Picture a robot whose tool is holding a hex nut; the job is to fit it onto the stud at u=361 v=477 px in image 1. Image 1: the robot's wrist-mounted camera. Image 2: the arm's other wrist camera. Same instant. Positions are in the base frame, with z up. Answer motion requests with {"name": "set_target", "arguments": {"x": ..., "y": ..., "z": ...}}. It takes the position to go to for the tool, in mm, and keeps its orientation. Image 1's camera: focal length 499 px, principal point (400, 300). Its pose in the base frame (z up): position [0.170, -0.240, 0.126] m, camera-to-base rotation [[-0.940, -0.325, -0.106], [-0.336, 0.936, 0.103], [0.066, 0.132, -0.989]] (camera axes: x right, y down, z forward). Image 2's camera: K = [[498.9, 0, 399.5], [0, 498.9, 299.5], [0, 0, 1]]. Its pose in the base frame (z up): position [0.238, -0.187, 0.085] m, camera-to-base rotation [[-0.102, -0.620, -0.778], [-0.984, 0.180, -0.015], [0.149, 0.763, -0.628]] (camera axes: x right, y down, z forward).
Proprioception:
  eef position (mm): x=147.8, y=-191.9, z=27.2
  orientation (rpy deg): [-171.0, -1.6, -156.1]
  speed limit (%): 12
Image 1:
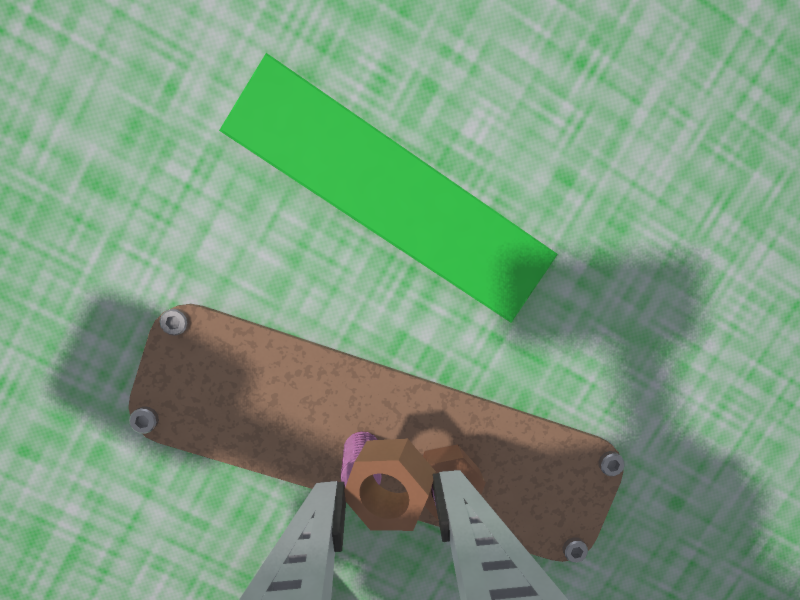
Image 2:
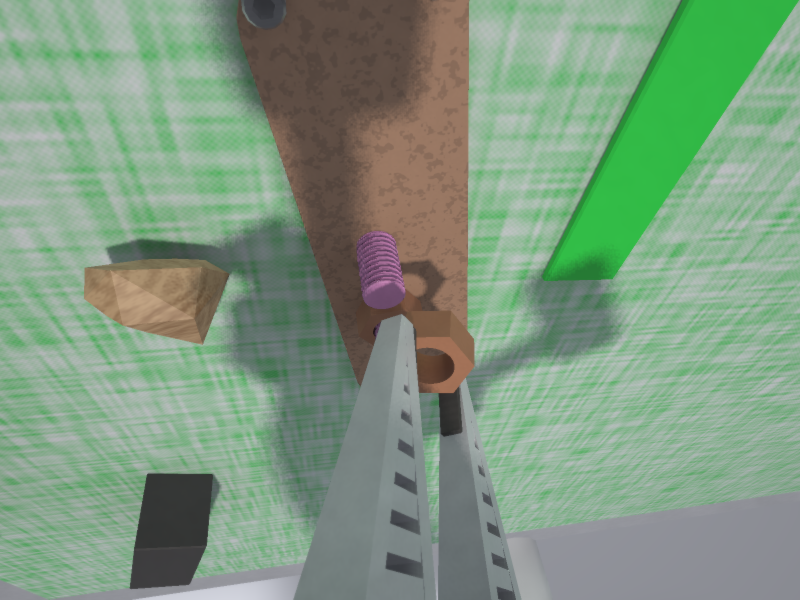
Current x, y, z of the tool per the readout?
x=147.8, y=-191.9, z=27.2
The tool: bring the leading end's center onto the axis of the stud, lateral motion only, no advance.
{"name": "set_target", "arguments": {"x": 152.6, "y": -183.5, "z": 27.2}}
